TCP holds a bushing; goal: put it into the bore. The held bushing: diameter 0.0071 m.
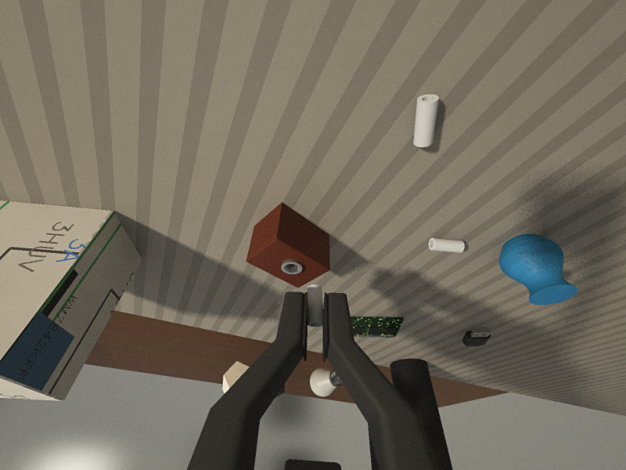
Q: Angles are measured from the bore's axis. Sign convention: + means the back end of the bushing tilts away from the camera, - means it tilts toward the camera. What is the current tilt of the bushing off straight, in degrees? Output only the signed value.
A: +4.8
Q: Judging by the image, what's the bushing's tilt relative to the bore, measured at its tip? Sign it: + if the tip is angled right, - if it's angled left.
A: -3.5°
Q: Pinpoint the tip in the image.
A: [314, 288]
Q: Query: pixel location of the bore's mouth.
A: [291, 268]
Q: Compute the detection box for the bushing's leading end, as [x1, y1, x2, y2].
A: [306, 284, 321, 291]
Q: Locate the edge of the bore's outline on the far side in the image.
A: [291, 272]
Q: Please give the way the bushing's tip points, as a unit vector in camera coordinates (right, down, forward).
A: [-0.03, -0.80, 0.60]
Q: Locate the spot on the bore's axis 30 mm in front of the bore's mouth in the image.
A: [286, 326]
